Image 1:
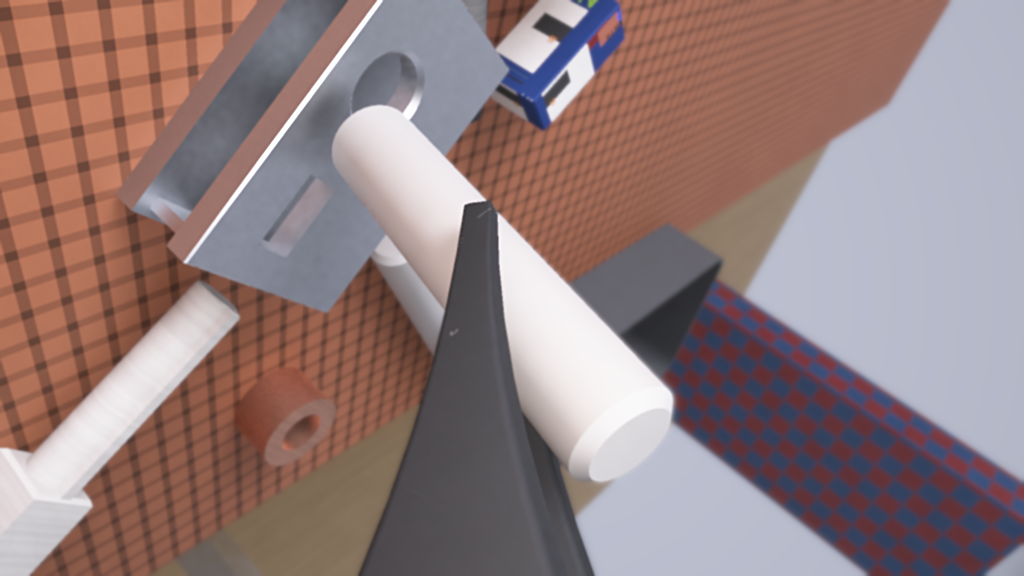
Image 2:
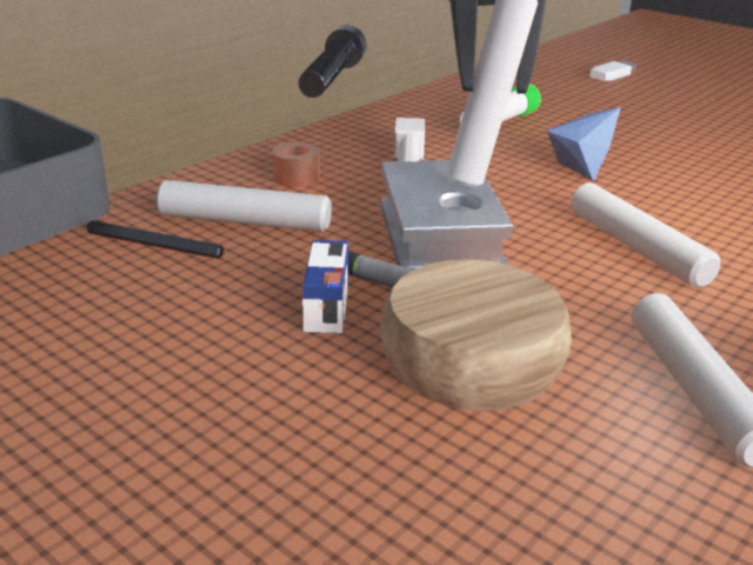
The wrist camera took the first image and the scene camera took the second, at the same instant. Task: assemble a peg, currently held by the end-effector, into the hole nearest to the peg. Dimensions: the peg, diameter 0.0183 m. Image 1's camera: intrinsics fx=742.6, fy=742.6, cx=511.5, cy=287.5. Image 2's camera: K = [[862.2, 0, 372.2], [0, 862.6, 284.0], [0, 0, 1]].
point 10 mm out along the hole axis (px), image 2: [462, 182]
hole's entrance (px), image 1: [388, 95]
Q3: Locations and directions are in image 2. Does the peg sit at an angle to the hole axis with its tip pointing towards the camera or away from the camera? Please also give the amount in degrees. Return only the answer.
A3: towards, 11.6 degrees
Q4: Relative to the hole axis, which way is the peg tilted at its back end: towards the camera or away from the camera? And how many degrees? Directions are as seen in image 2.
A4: away, 11.6 degrees
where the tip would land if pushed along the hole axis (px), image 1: [352, 128]
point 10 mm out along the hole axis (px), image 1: [419, 116]
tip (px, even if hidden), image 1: [369, 141]
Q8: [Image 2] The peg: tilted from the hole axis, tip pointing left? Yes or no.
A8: yes
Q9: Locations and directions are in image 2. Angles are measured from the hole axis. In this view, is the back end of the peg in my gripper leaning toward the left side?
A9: No
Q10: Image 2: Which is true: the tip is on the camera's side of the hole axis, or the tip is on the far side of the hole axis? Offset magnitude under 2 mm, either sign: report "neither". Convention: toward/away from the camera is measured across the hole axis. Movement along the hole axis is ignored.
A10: far side
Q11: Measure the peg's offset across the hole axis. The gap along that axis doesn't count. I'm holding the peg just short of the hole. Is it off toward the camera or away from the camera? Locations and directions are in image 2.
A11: It's off away from the camera.
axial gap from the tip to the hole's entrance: 5.6 mm
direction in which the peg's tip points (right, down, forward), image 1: [-0.52, -0.59, 0.61]
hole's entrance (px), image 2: [461, 201]
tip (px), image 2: [463, 181]
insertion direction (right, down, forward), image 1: [-0.72, -0.56, 0.41]
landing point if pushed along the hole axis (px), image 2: [462, 192]
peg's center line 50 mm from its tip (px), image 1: [488, 279]
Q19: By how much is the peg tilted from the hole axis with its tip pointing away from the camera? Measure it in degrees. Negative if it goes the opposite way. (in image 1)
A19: 14.6
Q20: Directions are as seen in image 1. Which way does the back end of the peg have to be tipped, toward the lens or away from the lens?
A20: Away from the lens
